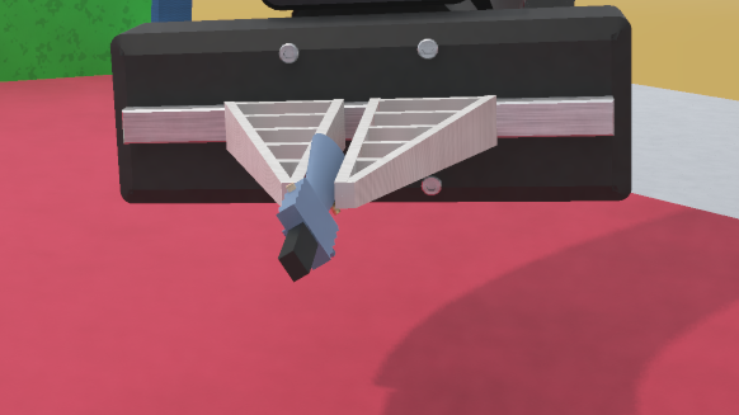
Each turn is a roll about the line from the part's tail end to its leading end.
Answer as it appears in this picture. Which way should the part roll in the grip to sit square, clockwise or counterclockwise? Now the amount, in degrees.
Clockwise, 31°
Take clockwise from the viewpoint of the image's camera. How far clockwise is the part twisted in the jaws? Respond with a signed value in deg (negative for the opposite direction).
-31
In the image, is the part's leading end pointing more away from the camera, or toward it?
Toward
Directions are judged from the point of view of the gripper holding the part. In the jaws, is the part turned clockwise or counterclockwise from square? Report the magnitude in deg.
Clockwise, 31°
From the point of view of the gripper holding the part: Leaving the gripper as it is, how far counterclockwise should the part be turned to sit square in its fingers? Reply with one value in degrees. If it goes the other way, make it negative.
31
